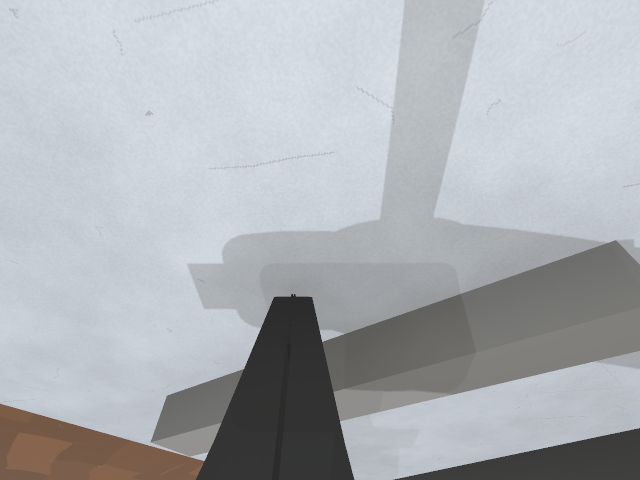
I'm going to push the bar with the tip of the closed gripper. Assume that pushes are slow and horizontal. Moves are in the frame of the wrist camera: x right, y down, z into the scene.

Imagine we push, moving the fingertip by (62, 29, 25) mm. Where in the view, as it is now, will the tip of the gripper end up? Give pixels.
(449, 364)

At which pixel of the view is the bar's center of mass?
(346, 377)

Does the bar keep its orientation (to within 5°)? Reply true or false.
false

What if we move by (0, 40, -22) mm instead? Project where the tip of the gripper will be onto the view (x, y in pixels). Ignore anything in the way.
(288, 468)

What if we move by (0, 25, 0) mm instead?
(294, 378)
